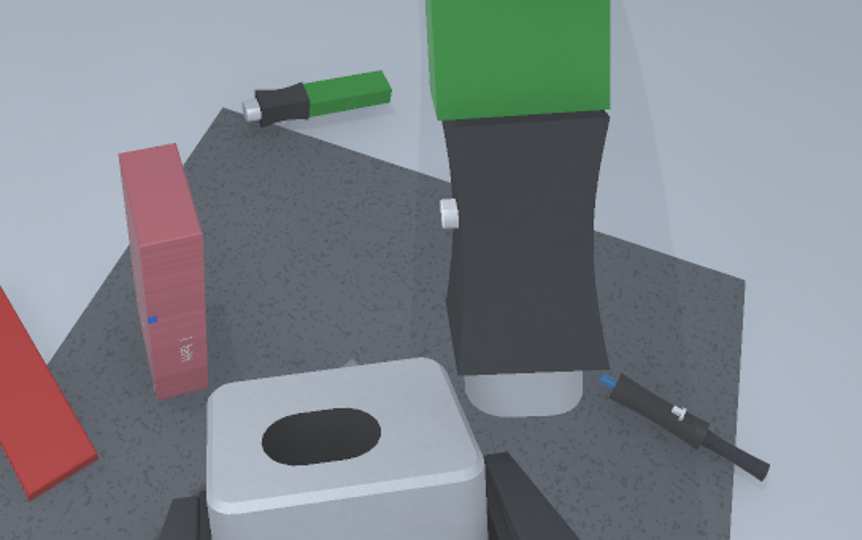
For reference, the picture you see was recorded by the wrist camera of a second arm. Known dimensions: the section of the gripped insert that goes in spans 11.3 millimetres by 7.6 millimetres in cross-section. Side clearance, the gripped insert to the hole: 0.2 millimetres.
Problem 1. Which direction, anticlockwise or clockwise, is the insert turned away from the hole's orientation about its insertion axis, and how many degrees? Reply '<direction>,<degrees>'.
clockwise,9.0

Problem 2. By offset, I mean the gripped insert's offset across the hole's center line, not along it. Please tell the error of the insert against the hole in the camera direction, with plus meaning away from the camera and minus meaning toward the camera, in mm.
+4.0 mm

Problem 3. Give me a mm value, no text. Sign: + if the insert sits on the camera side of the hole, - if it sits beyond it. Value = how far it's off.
-4.0

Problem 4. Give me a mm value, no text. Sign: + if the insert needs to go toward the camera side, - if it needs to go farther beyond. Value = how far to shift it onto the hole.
4.0

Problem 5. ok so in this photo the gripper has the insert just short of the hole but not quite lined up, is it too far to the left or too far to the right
too far to the right
